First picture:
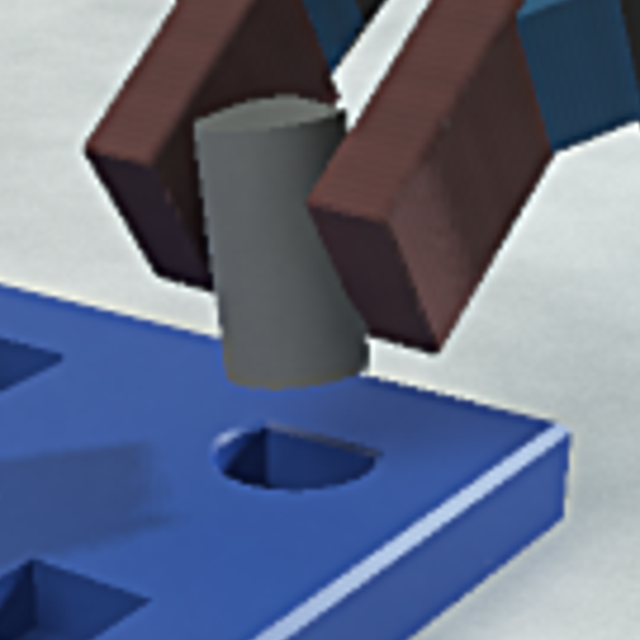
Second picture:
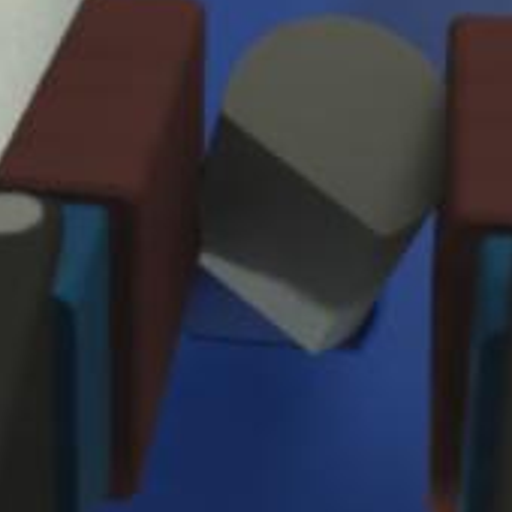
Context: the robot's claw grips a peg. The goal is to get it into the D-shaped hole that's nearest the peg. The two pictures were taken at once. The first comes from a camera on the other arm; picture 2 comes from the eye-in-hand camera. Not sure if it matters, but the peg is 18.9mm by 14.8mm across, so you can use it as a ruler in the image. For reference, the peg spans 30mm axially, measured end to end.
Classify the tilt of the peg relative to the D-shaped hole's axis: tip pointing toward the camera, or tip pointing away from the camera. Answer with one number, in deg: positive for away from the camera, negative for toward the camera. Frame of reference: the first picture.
-5
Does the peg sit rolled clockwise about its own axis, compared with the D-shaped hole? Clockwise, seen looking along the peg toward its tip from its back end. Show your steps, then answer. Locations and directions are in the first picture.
Across its tip, its midline runs from (246, 378) to (357, 349)
Matched to the D-shaped hole, that would run from (267, 383) to (335, 345)
So it's rolled about 32° clockwise
So: yes
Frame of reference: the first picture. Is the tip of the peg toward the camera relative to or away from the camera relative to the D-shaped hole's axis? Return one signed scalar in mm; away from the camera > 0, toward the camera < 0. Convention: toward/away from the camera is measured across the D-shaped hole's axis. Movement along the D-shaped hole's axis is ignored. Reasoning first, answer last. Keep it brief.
The first picture: tip at (302, 363), D-shaped hole at (294, 453)
The second picture: tip at (281, 256), D-shaped hole at (281, 280)
Let g be the gap along the axis, d the offset away from the first picture's camera, and s the offset to the right in the first picture
s ≈ 0.8 mm
In the first picture it looks 10.8 mm out along the axis: 0.91 g + 0.42 d = 10.8
In the second picture it looks 2.2 mm out along the axis: 0.34 g - 0.83 d - 0.45 s = 2.2
Solving: g = 11.2 mm, d = 1.5 mm
So: +1.5
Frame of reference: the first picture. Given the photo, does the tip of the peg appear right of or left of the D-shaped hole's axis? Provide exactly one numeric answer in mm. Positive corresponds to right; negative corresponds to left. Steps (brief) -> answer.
Tip at (302, 363), D-shaped hole at (294, 453)
Gap along the axis ≈ 11.2 mm
Pushed straight in, it lands at (300, 447)
Its miss has a component of 6.5 px right
Scale that way ≈ 8.11 px/mm
Offset = 6.5 / 8.11 = 0.8 mm
So: +0.8
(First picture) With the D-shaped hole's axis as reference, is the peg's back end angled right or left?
left
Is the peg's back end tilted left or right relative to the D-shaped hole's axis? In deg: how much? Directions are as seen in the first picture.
left, 7°
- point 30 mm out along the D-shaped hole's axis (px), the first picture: (298, 216)
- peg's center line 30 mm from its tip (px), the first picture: (275, 112)
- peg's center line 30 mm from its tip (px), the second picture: (341, 124)
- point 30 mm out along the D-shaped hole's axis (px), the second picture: (282, 154)
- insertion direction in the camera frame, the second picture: [-0.02, 0.57, 0.82]
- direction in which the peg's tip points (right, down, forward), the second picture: [-0.17, 0.54, 0.82]
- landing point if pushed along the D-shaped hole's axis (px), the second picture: (281, 298)
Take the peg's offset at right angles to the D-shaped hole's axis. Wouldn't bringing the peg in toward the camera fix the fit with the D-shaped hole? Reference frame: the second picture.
No
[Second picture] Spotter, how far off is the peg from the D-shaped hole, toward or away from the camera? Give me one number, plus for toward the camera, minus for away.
+1.8 mm
